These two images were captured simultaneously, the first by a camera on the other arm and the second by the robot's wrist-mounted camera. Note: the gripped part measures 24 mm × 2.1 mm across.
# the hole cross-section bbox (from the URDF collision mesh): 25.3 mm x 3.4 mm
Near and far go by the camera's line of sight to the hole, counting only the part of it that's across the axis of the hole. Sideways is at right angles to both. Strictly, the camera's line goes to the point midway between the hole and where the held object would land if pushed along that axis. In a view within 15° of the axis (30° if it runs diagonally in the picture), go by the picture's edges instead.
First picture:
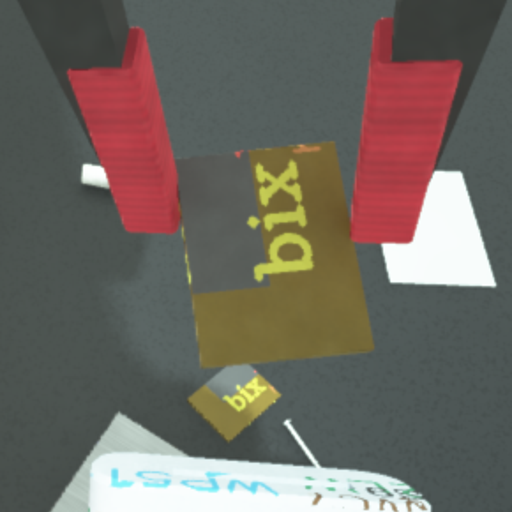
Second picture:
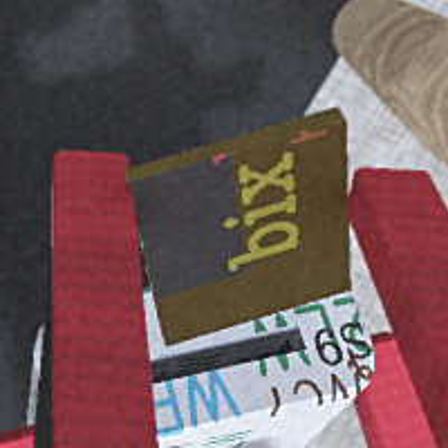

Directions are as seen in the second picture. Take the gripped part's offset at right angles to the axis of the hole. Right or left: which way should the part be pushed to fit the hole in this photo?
It should be pushed to the left.

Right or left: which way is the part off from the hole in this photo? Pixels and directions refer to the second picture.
It's off to the right.

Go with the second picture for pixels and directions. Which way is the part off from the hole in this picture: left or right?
right

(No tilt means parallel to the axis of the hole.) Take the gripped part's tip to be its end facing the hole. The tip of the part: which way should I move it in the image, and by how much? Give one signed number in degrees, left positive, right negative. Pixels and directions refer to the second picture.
19°

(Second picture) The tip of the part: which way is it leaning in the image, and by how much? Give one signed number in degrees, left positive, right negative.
-19°

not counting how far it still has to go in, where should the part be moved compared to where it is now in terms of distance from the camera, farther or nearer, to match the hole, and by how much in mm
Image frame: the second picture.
nearer, 1.5 mm

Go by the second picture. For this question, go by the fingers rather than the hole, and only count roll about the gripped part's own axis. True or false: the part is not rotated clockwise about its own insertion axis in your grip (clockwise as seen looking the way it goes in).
True

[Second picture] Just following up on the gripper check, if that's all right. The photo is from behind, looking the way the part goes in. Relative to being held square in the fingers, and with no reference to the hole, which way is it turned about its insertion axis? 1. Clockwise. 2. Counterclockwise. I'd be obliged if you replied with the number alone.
2

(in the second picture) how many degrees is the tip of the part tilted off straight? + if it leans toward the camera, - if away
+3°

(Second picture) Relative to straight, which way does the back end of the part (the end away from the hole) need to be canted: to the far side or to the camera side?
Camera side
